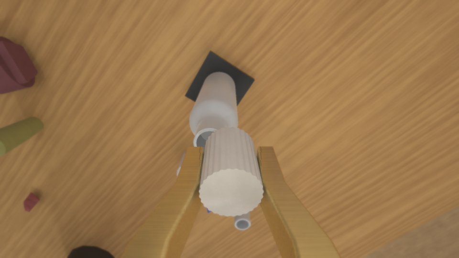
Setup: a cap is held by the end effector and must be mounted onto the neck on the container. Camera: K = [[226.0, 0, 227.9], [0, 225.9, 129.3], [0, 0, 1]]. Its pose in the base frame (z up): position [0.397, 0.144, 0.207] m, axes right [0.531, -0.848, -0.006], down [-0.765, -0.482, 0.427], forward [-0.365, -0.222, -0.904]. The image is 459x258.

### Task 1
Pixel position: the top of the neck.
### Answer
(210, 143)
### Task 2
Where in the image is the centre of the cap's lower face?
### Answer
(229, 148)
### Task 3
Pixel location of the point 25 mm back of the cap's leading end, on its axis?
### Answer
(231, 185)
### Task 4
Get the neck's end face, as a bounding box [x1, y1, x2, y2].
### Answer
[193, 128, 226, 157]
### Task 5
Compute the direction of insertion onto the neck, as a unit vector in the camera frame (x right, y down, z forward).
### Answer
[0.01, -0.43, 0.90]
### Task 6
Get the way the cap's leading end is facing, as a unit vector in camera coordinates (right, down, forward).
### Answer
[-0.02, -0.48, 0.88]
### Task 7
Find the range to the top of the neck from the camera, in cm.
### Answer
11.1 cm
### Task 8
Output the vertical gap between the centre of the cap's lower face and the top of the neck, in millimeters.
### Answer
5 mm
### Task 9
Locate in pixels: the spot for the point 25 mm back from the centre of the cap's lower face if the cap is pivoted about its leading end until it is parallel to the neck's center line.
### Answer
(229, 182)
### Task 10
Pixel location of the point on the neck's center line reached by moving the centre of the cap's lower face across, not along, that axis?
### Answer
(209, 148)
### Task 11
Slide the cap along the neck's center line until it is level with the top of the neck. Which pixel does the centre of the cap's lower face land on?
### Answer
(229, 143)
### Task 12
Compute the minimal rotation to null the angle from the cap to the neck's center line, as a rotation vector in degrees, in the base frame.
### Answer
[-3, 2, 0]
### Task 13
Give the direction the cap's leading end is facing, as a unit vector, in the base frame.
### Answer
[0.04, 0.05, -1.00]
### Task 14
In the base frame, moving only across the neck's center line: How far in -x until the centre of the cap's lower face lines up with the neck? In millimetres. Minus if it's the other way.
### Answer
5
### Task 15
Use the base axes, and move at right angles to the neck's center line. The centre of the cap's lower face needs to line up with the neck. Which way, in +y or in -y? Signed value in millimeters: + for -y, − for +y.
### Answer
-8
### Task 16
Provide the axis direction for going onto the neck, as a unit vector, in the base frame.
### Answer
[0.00, 0.00, -1.00]
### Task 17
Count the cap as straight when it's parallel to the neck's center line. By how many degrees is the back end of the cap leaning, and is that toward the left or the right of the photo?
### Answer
2°, toward the right.
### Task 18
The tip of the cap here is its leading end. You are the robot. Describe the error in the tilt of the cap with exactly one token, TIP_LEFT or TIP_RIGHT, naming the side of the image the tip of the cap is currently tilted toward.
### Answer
TIP_LEFT
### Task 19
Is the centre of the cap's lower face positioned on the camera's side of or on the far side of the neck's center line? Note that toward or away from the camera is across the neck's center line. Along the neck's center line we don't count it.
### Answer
camera's side
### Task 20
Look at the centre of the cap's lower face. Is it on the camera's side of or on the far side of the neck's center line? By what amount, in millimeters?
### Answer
camera's side, 1 mm
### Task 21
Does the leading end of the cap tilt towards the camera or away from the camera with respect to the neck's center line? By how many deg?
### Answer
towards, 3 degrees
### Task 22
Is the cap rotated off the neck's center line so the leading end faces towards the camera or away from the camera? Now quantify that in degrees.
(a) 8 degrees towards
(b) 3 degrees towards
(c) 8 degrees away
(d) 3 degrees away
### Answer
b
